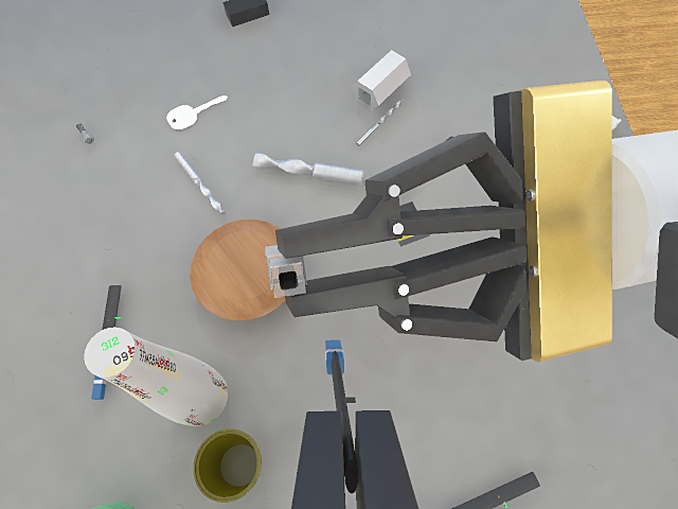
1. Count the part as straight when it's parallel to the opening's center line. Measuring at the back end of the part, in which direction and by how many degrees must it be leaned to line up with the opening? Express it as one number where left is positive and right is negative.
-4°
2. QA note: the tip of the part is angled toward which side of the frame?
Right
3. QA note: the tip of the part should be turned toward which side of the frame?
Left
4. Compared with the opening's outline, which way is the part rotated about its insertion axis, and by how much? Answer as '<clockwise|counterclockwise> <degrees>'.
clockwise 6
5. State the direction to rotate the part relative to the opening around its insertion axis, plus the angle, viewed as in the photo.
counterclockwise, 6°
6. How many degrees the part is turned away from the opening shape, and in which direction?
6° clockwise
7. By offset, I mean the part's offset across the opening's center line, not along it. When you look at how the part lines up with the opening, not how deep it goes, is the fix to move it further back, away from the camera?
No
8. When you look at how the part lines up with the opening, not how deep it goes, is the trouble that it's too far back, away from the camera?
Yes
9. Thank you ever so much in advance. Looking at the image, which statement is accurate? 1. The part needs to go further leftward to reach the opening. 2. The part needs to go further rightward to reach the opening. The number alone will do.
1
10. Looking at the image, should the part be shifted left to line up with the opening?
Yes
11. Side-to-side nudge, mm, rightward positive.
-9.3 mm
